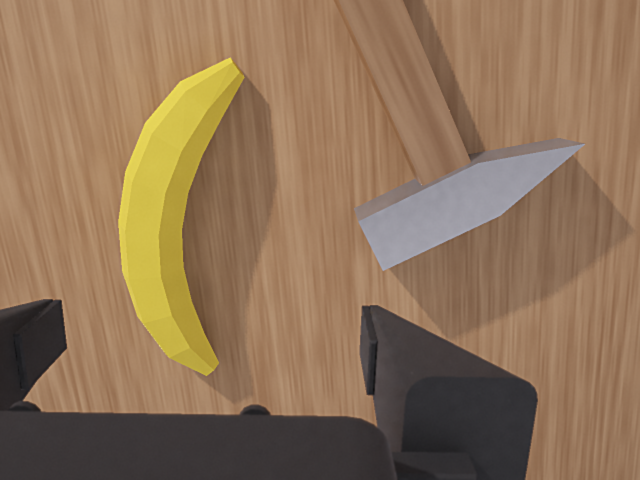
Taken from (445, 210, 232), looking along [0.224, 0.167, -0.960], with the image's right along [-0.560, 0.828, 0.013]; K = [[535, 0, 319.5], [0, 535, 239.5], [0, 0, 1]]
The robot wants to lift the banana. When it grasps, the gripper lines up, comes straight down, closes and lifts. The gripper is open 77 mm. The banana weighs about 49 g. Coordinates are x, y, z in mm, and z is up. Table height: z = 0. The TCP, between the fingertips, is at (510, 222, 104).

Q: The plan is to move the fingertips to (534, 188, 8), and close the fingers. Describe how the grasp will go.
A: It's held firmly, and lifts cleanly.
